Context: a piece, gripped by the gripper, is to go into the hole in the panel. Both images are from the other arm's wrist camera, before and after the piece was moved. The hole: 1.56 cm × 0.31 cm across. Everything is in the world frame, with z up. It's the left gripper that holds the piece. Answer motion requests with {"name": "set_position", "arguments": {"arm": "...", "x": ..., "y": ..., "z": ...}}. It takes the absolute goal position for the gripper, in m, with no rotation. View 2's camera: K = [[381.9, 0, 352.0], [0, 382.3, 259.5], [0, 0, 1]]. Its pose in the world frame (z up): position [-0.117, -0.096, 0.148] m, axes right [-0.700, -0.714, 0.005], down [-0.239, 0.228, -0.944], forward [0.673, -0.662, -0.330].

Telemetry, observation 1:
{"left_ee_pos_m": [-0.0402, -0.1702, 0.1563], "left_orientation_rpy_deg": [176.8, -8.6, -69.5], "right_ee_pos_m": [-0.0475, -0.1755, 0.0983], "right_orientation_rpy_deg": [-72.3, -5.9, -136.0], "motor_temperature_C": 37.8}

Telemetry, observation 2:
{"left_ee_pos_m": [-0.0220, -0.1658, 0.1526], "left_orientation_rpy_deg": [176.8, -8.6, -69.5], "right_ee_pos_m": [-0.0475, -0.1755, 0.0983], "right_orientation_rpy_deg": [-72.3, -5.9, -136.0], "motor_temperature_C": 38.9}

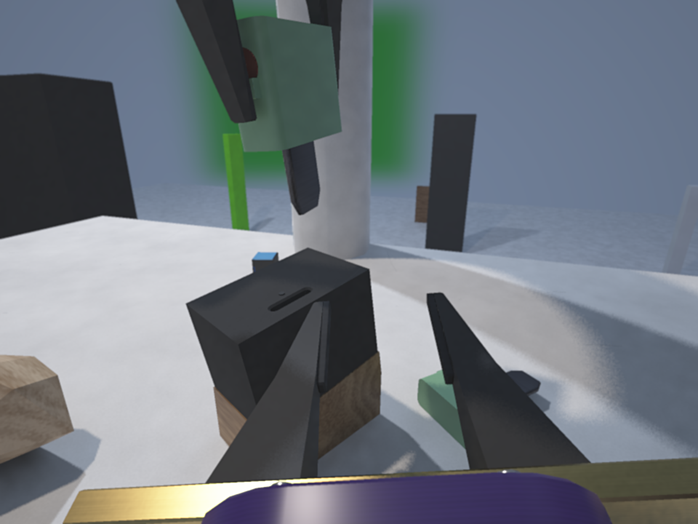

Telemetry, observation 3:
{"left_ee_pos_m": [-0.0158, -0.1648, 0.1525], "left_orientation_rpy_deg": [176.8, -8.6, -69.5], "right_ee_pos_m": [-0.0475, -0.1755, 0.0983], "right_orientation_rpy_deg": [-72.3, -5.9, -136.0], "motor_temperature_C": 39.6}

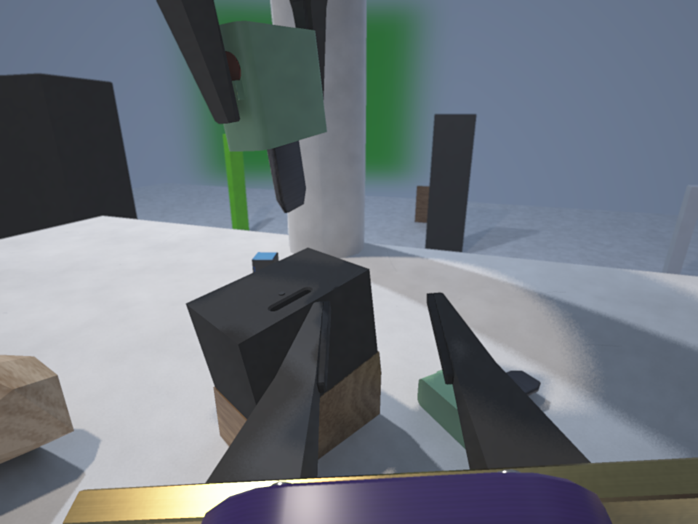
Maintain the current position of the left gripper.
{"name": "set_position", "arguments": {"arm": "left", "x": -0.0158, "y": -0.1648, "z": 0.1525}}
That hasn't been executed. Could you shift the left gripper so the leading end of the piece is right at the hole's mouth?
{"name": "set_position", "arguments": {"arm": "left", "x": -0.0249, "y": -0.1553, "z": 0.1258}}
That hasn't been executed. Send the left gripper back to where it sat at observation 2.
{"name": "set_position", "arguments": {"arm": "left", "x": -0.0220, "y": -0.1658, "z": 0.1526}}
